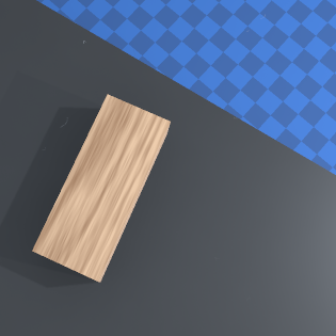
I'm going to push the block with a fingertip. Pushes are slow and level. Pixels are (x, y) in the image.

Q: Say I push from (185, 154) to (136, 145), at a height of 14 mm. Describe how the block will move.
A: It slides, and turns counterclockwise by about 20° (seen from above).
